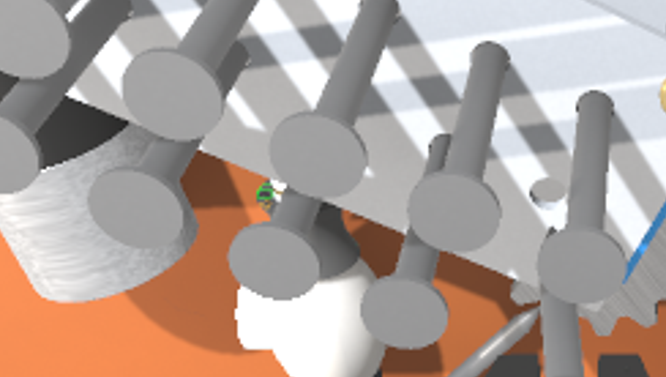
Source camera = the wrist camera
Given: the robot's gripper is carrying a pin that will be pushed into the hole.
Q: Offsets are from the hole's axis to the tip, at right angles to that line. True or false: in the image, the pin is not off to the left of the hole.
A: True
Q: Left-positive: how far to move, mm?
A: 1.1 mm
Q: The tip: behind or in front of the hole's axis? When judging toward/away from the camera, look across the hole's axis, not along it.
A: in front
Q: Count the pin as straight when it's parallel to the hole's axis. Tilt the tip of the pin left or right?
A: Right
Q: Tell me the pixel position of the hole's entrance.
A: (548, 194)
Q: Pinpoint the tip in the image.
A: (552, 227)
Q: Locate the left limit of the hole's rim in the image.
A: (529, 191)
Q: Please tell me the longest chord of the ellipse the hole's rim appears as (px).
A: 37 px
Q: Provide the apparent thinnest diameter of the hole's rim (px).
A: 32 px
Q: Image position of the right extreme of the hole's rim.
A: (567, 196)
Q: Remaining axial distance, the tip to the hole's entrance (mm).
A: 10.0 mm
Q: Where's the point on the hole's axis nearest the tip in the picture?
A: (543, 233)
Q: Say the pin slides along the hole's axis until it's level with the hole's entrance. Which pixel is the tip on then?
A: (556, 188)
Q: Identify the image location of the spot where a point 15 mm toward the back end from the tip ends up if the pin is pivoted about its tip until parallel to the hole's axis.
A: (543, 294)
